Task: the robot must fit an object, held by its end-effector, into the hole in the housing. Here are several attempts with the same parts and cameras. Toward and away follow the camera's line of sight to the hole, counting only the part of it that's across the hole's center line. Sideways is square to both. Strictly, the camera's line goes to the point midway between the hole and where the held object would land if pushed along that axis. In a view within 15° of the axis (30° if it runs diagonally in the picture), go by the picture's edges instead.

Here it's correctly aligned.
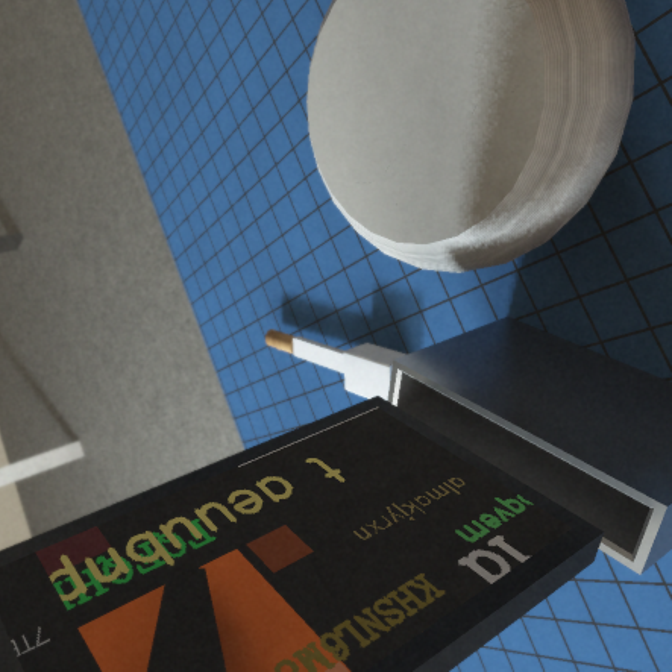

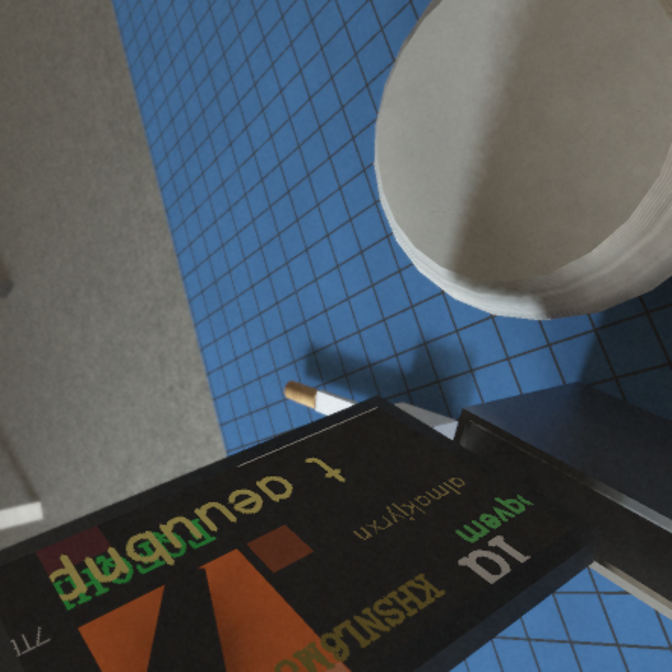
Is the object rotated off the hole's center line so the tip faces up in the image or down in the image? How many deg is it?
up, 7°
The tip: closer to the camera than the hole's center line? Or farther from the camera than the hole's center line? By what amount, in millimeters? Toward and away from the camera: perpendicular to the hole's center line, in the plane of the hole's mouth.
farther, 20.5 mm
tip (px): (471, 466)
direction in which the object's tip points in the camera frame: [0.85, -0.23, 0.48]

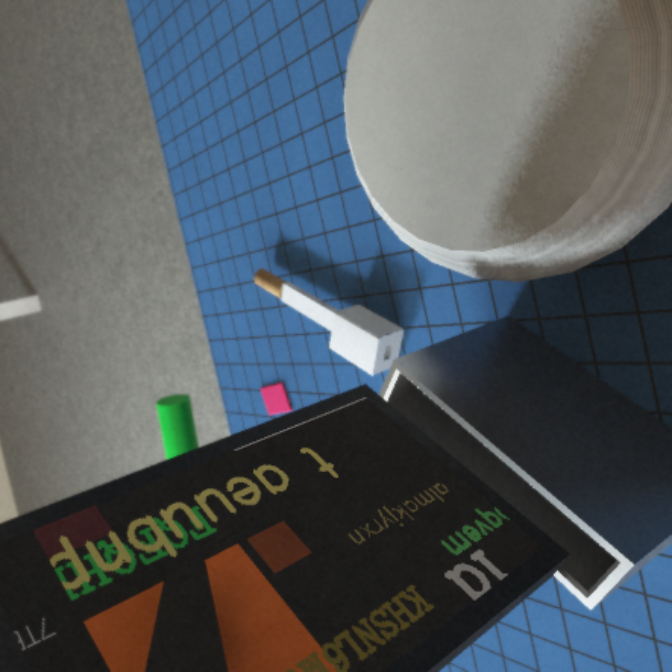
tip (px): (449, 470)
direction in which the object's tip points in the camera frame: [0.81, -0.18, 0.56]
